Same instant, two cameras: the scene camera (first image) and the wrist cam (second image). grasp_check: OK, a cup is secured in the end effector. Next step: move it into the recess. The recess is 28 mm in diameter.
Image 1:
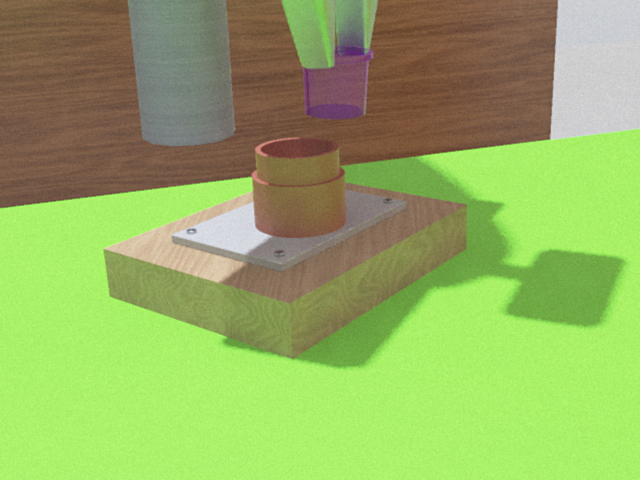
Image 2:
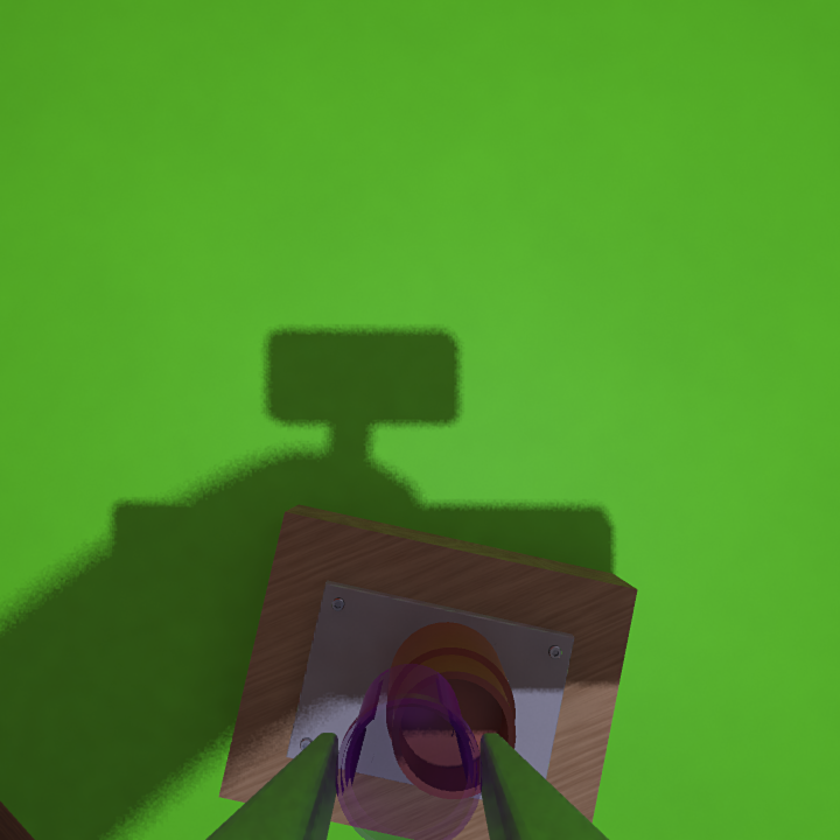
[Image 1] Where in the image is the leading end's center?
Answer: [335, 112]

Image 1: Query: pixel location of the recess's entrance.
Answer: [297, 147]

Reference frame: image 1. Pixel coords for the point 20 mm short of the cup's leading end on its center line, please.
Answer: [335, 59]

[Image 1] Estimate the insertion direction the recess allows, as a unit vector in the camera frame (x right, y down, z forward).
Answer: [0.03, 0.94, 0.35]

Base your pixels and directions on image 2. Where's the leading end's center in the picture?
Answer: [410, 714]

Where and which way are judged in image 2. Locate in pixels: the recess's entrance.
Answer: [453, 734]

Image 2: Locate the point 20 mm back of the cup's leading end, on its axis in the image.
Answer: [409, 765]

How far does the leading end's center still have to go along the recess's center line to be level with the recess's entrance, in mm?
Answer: 12.0 mm

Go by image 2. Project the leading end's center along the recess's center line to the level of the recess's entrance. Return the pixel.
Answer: [410, 689]

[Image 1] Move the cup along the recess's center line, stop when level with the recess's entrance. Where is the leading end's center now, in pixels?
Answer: [336, 142]

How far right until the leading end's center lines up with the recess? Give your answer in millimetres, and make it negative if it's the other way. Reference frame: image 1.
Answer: -15.1

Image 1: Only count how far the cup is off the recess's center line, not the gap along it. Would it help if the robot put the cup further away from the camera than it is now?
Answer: No

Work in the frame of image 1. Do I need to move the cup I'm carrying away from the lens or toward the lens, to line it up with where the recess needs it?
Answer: I need to move it toward the lens.

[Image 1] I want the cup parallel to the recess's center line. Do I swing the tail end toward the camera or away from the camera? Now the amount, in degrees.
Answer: away, 0.9°
